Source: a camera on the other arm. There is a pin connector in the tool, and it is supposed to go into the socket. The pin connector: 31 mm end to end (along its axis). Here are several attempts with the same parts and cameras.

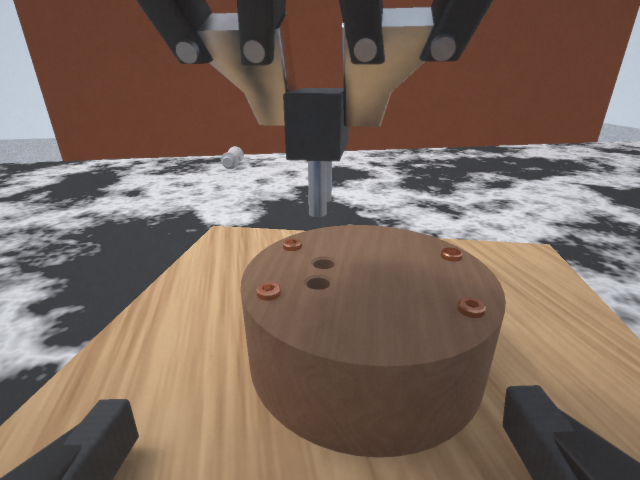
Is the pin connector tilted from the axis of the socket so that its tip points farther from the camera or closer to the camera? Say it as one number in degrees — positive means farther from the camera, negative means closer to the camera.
0

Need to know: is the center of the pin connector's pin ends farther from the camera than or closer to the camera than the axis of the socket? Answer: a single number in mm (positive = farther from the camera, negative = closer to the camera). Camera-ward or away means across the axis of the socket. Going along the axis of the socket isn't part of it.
0

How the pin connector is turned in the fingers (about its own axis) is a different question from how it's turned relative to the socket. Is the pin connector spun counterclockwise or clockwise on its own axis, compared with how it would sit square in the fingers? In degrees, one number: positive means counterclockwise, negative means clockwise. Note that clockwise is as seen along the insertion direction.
0

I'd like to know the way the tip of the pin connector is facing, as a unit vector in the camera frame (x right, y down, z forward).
[0.01, 0.90, 0.43]

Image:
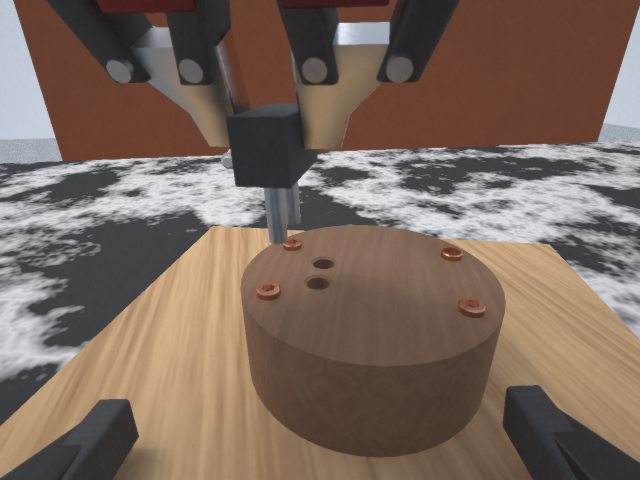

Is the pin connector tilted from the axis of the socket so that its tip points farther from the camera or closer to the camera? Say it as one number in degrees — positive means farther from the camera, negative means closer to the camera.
1

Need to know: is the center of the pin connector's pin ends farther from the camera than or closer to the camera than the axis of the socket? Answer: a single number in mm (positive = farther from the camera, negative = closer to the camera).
-8

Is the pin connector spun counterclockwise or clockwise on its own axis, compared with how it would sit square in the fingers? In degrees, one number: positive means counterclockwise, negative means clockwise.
-4

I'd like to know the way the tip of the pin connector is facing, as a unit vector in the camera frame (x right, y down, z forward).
[0.04, 0.90, 0.44]

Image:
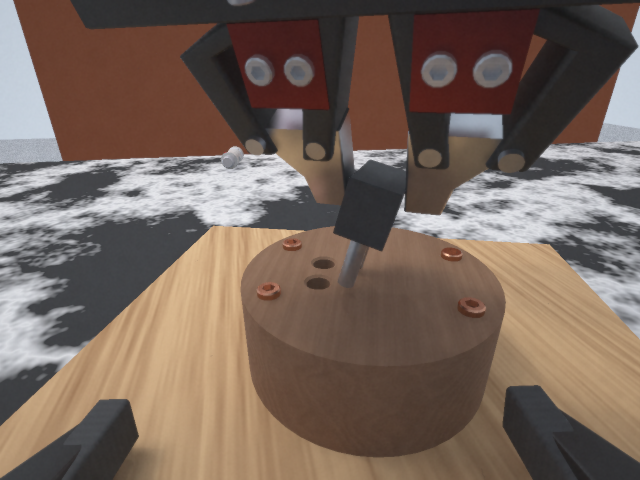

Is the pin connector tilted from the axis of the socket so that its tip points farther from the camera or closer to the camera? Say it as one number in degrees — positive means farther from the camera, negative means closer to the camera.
1

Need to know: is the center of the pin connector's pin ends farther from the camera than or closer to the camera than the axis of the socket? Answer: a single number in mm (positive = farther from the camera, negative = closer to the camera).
-5

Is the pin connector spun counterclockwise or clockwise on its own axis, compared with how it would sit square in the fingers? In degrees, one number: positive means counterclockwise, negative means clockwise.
0

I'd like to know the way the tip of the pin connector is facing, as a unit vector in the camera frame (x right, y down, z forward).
[-0.24, 0.86, 0.44]

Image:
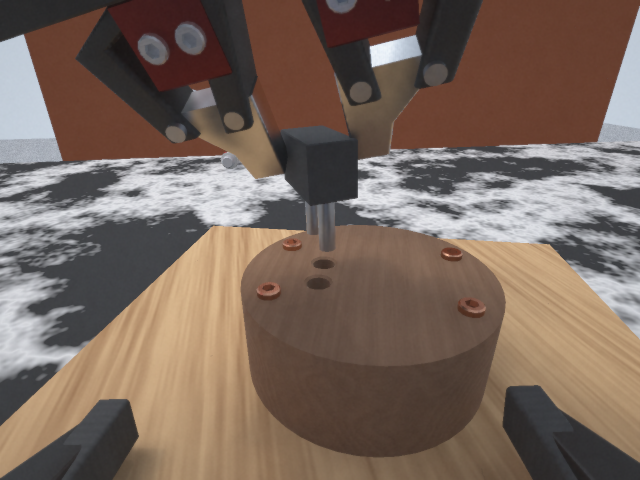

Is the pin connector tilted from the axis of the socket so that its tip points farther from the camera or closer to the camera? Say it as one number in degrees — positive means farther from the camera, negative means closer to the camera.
1

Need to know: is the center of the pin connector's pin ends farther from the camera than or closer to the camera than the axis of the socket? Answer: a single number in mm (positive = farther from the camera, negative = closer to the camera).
0

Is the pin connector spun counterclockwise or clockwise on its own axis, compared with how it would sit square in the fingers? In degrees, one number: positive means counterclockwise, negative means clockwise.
28

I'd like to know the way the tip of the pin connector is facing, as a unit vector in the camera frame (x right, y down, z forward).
[0.04, 0.90, 0.44]

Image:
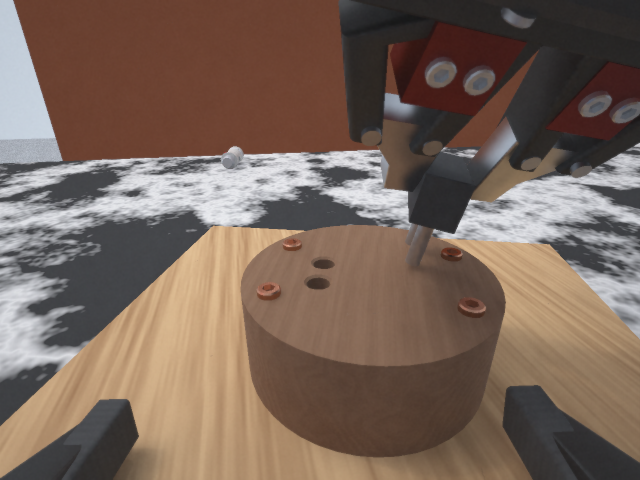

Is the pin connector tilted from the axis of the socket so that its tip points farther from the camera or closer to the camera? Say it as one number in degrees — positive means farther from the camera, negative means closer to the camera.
5

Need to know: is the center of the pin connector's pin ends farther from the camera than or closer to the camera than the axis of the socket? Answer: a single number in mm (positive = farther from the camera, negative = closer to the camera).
13

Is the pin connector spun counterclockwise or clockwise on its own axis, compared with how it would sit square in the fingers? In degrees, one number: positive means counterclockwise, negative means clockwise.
-18

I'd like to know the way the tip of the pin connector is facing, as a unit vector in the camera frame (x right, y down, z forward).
[-0.19, 0.83, 0.52]

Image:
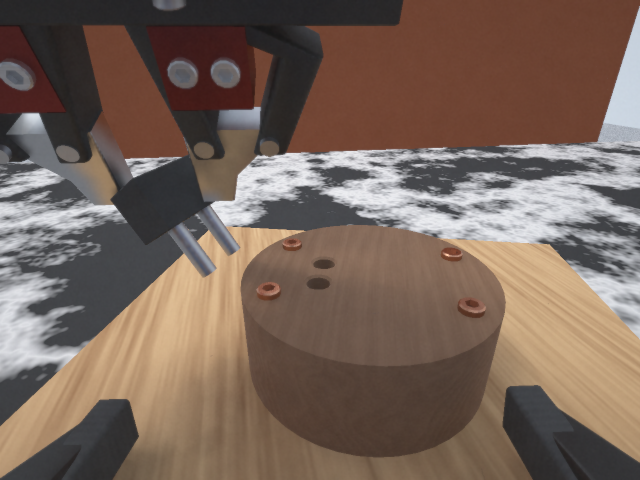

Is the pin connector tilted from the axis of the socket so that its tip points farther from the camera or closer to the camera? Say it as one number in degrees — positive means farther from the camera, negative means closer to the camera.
-15

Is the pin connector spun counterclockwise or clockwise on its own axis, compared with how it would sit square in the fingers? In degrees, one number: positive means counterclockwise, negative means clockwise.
-33

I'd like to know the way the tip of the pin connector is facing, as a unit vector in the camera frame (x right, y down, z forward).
[0.53, 0.82, 0.23]

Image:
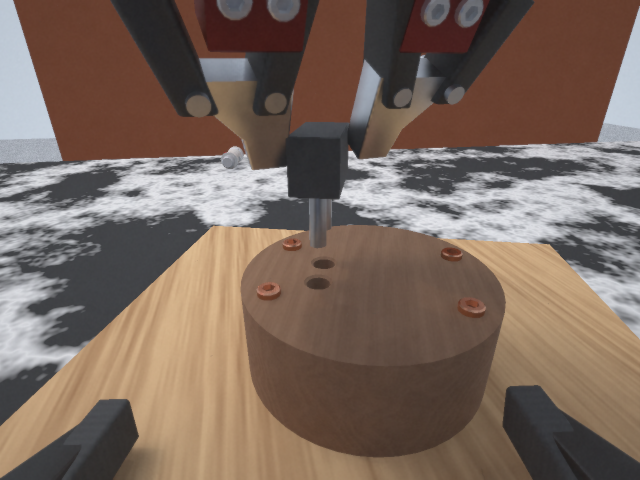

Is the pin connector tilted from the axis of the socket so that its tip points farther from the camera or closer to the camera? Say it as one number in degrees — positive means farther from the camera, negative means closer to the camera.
1

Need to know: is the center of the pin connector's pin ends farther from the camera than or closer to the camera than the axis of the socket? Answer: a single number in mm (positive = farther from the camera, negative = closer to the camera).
0

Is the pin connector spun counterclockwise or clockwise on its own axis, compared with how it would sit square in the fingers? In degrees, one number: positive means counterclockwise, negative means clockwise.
-30

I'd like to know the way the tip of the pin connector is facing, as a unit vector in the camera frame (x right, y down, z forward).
[0.01, 0.90, 0.43]

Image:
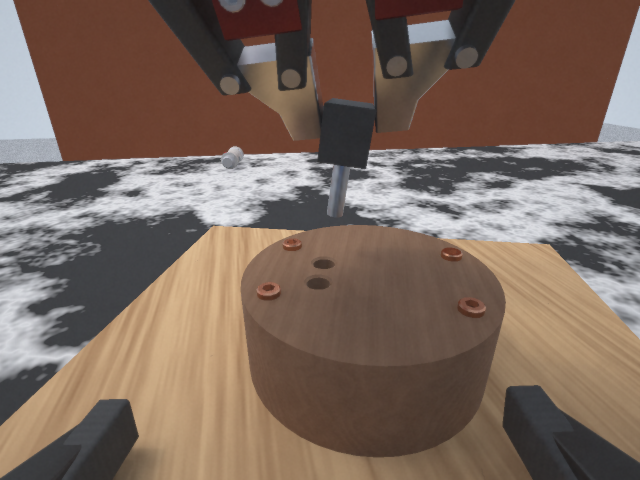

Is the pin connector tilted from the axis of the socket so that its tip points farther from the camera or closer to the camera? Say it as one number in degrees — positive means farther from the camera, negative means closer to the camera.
-1

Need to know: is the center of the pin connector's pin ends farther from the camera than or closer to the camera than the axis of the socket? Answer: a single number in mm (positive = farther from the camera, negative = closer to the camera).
8

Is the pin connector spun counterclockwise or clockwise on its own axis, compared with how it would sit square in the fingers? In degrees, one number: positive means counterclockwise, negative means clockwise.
0

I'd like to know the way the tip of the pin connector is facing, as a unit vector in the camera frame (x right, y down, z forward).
[-0.12, 0.90, 0.41]
